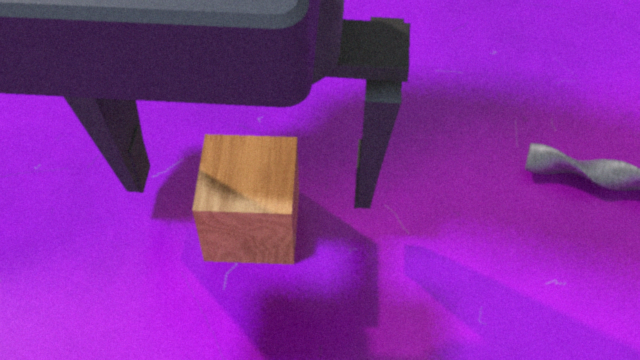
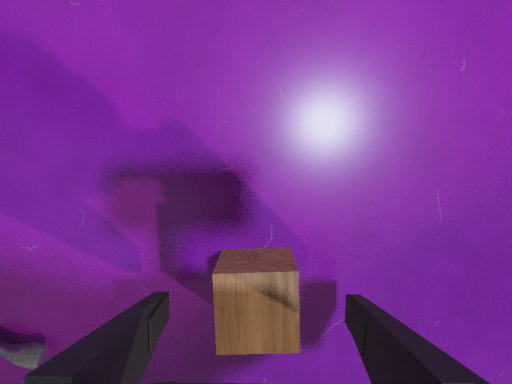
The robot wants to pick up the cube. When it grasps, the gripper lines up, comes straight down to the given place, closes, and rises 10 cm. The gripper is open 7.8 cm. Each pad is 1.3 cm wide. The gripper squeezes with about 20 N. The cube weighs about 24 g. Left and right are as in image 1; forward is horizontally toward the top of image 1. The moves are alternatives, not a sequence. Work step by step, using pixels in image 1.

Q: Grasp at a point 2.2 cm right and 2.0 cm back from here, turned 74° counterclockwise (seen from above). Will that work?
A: Open fingertips: (264, 326) and (345, 154)
Their height above the table: 2.0 cm
Way in: clear.
The fingers overlap it by 1.4 cm from their tips.
They meet a corner or a slope.
That's too steep for friction to hold.
Answer: No

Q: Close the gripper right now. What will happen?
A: Open fingertips: (147, 179) and (355, 194)
Their height above the table: 2.1 cm
Way in: clear.
The fingers overlap it by 1.4 cm from their tips.
Width at the pads: 3.4 cm
Once gripped, the pads press on it head-on.
Weight: about 24 g
Center of mass: (249, 200), 0.3 cm horizontally from the middle of where it's gripped
The pads can hold that.
Answer: It's held firmly, and lifts cleanly.

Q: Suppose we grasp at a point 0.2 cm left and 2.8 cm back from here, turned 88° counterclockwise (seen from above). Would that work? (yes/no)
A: Open fingertips: (219, 353) and (258, 163)
Their height above the table: 2.0 cm
Way in: a finger hits the cube at (240, 137).
Answer: no

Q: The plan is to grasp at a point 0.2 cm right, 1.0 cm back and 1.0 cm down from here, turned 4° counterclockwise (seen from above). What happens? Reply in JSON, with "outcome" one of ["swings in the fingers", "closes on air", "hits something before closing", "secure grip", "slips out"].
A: Open fingertips: (153, 222) and (361, 225)
Their height above the table: 1.1 cm
Way in: clear.
The fingers overlap it by 2.3 cm from their tips.
Width at the pads: 3.4 cm
Once gripped, the pads press on it head-on.
Weight: about 24 g
Center of mass: (249, 200), 0.6 cm horizontally from the middle of where it's gripped
The pads can hold that.
Answer: {"outcome": "secure grip"}

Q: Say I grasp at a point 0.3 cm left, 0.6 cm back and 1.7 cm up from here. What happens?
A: Open fingertips: (128, 163) and (348, 179)
Their height above the table: 3.8 cm
Way in: clear.
Between the pads: nothing. They close 0.4 cm short of it.
Answer: The fingers miss it, and close on air.

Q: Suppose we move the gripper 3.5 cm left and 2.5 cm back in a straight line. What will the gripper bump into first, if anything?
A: Path of the gripper's tip: (250, 186) to (146, 243)
Height above the table: 2.1 cm to 2.1 cm
After 2.8 cm, a finger hits the cube at (291, 234).
Answer: The cube
